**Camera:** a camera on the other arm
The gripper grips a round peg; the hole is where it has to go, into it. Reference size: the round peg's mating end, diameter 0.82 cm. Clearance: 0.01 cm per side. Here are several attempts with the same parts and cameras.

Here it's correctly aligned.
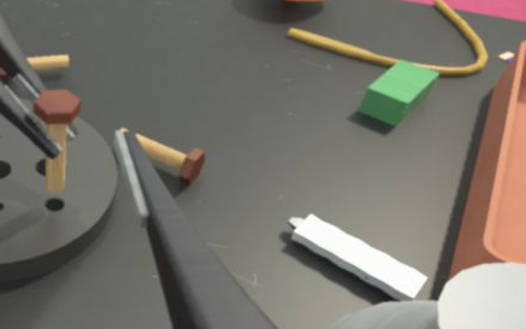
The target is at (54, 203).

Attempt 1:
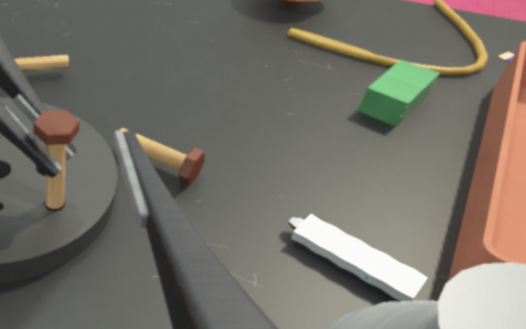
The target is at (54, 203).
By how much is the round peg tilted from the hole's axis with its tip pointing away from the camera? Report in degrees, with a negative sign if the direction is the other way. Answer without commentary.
0
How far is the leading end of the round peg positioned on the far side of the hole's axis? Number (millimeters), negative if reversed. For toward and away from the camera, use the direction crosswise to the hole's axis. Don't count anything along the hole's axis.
0.0
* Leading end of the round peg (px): (54, 202)

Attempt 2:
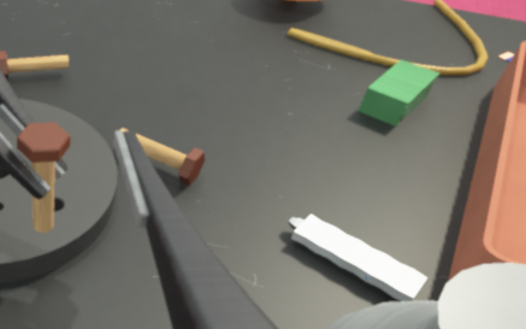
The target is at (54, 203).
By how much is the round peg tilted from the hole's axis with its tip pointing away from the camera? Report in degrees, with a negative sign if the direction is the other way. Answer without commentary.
0
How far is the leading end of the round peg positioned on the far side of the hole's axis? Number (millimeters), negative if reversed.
-27.2
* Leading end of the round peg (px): (43, 225)

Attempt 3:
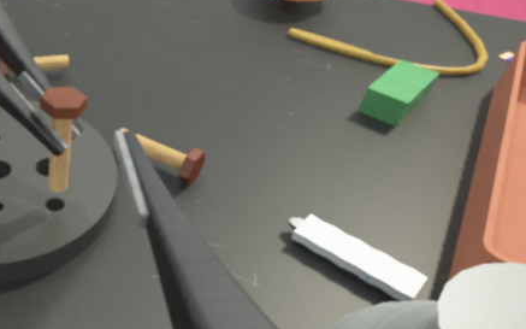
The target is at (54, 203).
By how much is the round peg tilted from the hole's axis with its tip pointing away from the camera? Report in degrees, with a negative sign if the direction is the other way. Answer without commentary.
-4
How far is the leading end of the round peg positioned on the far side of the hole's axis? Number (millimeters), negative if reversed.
-0.6
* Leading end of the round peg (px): (57, 186)

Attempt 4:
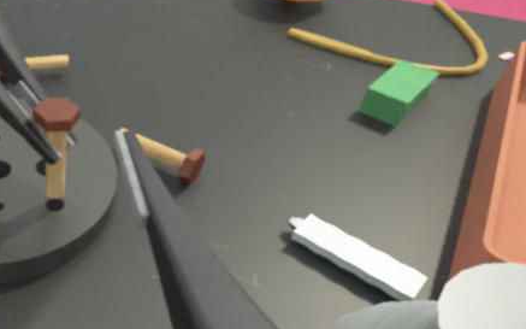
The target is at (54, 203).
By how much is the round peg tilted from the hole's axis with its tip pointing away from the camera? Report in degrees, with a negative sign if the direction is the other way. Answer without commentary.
0
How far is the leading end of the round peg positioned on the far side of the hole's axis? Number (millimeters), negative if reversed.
0.0
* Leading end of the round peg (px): (54, 192)

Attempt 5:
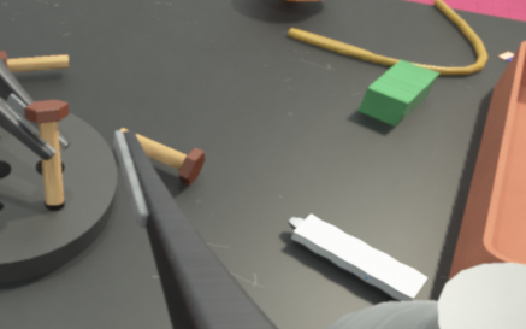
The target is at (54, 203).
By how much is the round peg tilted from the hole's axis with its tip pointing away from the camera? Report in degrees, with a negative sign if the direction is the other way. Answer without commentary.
-20
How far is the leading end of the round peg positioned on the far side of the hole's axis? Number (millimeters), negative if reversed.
0.0
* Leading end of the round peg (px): (54, 201)

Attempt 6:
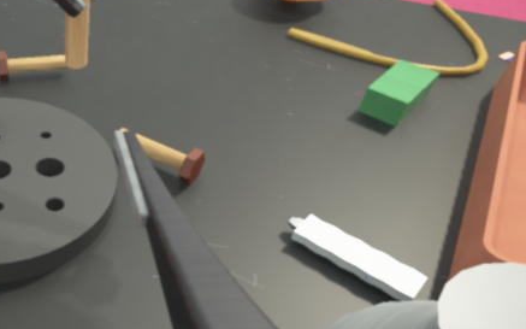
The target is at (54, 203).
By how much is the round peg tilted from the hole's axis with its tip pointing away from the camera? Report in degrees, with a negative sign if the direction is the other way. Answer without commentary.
2
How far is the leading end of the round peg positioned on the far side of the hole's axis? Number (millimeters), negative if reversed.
3.6
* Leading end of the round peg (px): (75, 62)

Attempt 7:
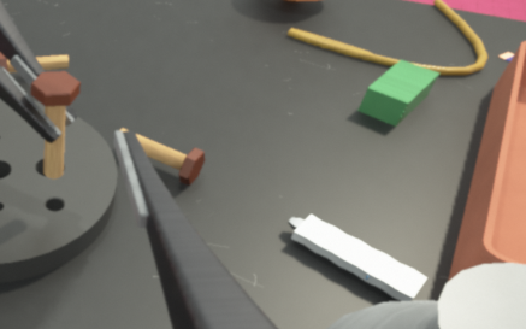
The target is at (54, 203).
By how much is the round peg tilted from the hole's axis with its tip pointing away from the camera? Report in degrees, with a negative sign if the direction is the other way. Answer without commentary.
0
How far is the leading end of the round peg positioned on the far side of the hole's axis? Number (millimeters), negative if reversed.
-1.5
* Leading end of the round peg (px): (53, 172)
